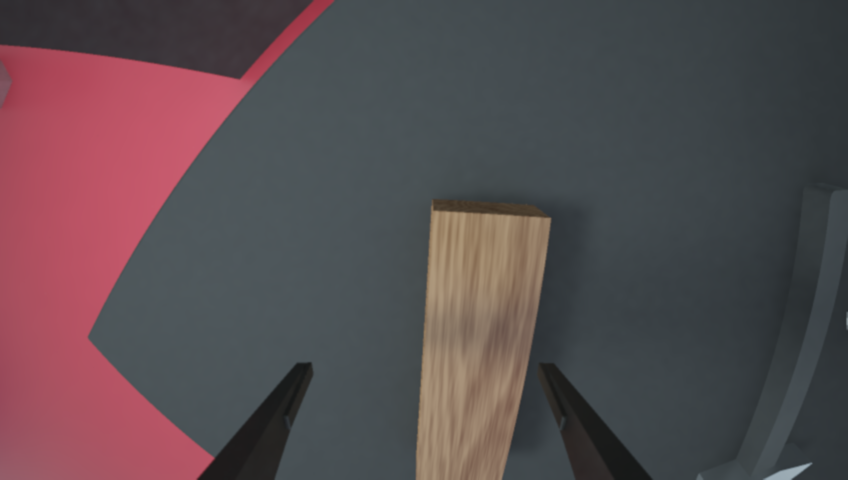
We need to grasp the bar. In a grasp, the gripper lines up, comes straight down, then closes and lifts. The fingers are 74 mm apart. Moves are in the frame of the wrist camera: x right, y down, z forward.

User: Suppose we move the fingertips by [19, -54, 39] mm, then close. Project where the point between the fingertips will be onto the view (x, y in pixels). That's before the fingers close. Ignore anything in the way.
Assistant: [471, 212]

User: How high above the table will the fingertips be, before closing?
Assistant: 4 mm

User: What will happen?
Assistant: It's held firmly, and lifts cleanly.

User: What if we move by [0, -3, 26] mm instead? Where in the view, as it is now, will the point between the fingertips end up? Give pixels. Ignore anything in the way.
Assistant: [425, 343]
